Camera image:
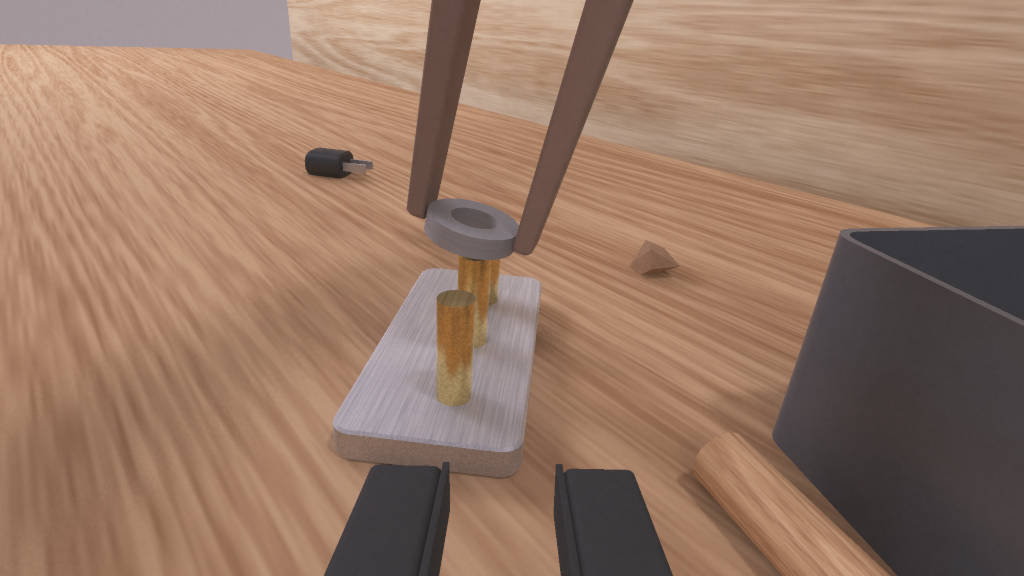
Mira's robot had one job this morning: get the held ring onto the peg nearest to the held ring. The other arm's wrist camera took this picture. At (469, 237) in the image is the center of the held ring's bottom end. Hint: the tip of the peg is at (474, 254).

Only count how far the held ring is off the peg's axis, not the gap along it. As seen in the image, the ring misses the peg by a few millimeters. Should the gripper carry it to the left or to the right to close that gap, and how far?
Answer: To the right, 2 mm
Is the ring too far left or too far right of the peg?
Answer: left
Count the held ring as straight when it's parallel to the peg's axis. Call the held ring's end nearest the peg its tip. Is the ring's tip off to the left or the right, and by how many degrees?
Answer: The left, 11°
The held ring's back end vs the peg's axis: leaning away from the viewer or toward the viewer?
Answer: toward
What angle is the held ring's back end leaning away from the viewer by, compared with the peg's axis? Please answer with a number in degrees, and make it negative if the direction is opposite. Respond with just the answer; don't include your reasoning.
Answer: -4
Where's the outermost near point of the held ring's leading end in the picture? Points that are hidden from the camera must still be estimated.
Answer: (468, 258)
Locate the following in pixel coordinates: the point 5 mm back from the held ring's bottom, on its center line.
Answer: (473, 224)
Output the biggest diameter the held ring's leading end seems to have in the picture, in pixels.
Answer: 92
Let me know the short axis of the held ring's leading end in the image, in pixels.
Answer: 38
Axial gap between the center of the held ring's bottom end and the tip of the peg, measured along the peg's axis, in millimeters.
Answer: 6 mm
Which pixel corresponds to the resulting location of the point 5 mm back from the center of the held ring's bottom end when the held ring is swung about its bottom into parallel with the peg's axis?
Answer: (470, 223)
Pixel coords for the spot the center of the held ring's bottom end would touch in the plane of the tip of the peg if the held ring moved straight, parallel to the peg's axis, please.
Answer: (469, 253)
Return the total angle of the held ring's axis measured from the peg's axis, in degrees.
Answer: 12
